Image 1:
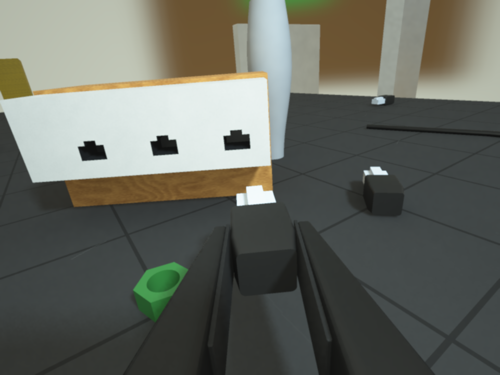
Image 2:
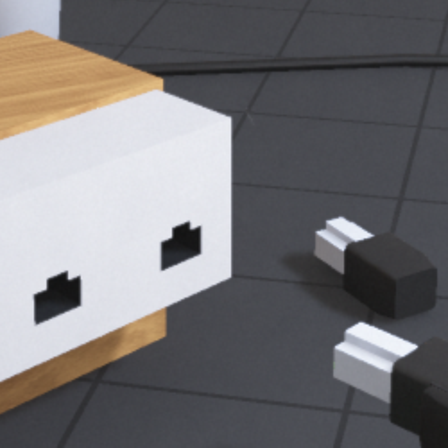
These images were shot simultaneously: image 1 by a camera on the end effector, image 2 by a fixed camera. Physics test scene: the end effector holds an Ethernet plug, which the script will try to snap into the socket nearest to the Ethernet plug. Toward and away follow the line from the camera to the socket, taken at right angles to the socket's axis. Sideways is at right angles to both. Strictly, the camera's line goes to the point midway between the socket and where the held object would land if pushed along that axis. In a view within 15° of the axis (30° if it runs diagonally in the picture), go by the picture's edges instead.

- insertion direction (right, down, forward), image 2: [-0.69, -0.22, 0.69]
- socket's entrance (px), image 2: (181, 248)
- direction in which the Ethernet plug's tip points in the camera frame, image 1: [-0.06, -0.39, 0.92]
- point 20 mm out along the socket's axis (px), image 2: (247, 279)
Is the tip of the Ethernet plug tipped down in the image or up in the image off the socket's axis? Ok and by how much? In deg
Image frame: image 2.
2° down
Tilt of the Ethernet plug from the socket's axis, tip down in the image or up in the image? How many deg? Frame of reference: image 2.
2° down
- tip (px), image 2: (351, 350)
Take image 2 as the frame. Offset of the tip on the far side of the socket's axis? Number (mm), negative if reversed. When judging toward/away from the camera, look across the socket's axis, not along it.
10.8
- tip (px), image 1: (255, 201)
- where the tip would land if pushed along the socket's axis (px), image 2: (203, 277)
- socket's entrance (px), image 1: (237, 142)
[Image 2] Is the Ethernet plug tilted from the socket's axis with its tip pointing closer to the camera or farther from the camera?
closer
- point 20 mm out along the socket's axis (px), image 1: (235, 154)
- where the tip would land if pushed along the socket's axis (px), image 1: (252, 160)
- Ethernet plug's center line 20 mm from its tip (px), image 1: (260, 234)
